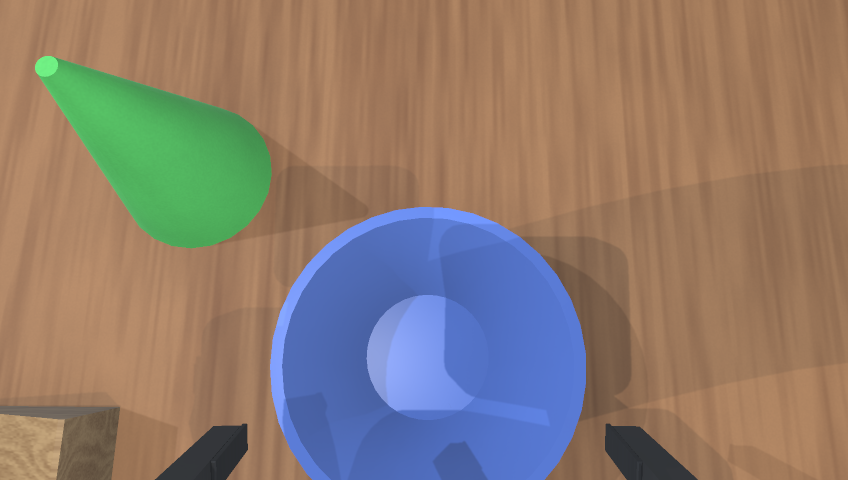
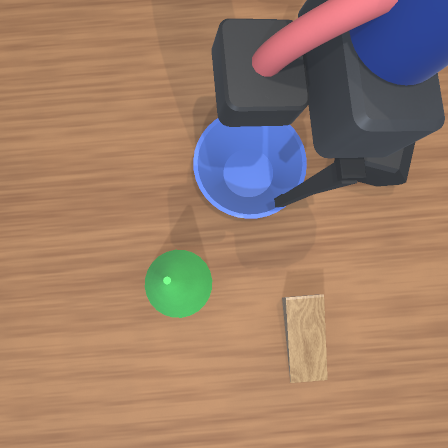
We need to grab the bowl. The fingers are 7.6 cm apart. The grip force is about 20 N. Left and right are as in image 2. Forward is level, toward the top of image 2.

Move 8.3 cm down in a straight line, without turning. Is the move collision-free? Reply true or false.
false
